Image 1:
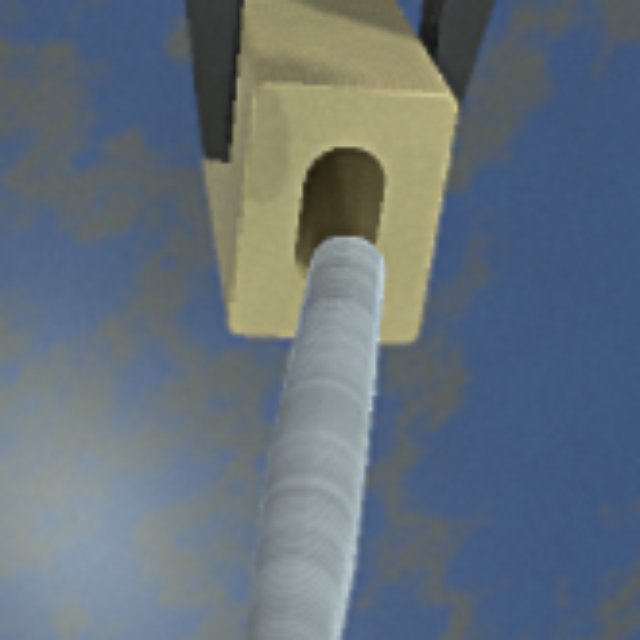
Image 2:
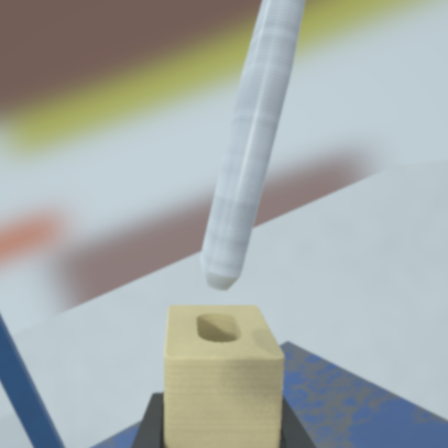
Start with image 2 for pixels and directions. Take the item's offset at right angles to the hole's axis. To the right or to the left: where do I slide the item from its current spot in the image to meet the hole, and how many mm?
To the right, 0.7 mm
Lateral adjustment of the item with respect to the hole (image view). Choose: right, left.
Right
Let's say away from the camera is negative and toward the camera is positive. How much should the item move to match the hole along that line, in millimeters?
+4.7 mm
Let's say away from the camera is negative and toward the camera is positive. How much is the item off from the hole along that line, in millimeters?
-4.7 mm
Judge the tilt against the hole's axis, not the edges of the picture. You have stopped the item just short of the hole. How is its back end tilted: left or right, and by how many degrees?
Right, 12°
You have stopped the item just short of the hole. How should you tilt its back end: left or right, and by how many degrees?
Left, 12°
